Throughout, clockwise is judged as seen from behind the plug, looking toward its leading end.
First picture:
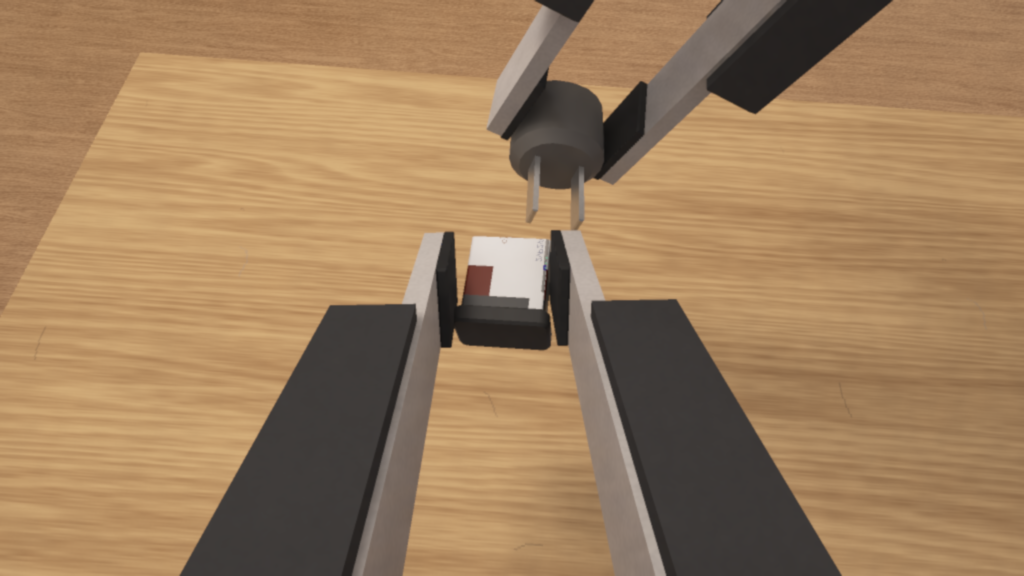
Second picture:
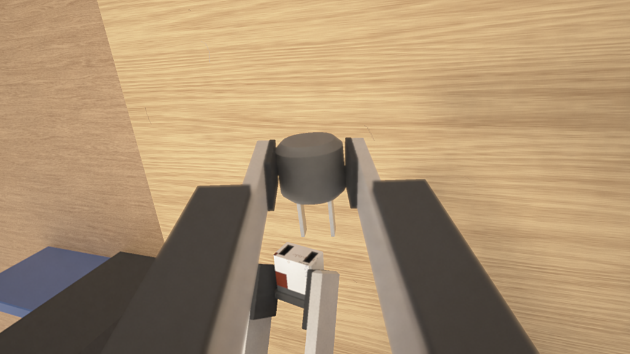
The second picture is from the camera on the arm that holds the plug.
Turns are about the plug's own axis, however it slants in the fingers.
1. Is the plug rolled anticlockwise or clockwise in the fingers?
Clockwise
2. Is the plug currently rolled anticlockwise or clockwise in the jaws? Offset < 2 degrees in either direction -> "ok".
Clockwise
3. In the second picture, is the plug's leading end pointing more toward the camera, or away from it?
Away
